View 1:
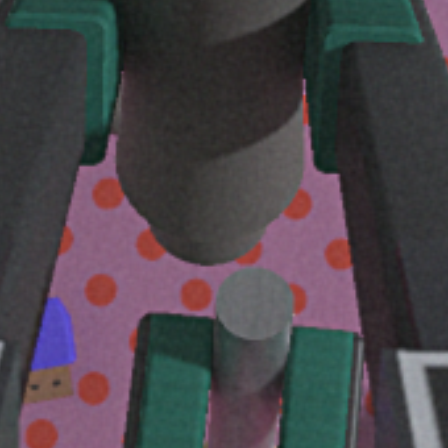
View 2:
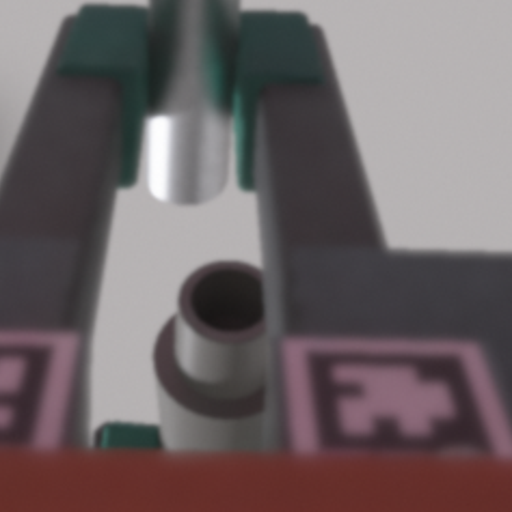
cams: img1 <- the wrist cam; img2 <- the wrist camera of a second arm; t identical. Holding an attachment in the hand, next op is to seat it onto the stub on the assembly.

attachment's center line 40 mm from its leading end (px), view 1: x=214, y=57
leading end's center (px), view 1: x=208, y=209
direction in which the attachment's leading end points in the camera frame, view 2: [0.07, -0.80, -0.60]
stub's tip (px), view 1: x=255, y=302
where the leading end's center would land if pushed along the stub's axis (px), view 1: x=204, y=305
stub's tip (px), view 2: x=187, y=174
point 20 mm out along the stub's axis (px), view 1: x=261, y=241
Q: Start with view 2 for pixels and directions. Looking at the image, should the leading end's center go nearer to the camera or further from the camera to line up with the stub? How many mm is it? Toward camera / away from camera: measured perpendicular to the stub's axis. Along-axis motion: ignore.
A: further, 1.1 mm
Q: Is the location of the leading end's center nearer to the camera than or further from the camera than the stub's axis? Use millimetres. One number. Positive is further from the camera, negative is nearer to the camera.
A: -1.1
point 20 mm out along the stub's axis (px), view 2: x=184, y=254
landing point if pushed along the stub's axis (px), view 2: x=239, y=182
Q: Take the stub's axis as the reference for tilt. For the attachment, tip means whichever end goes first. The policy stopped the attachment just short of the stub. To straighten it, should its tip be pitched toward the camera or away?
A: Its tip should be pitched toward the camera.
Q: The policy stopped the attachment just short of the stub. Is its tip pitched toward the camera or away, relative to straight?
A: Its tip is pitched away from the camera.
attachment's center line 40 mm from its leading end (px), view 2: x=219, y=434
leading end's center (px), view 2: x=229, y=299
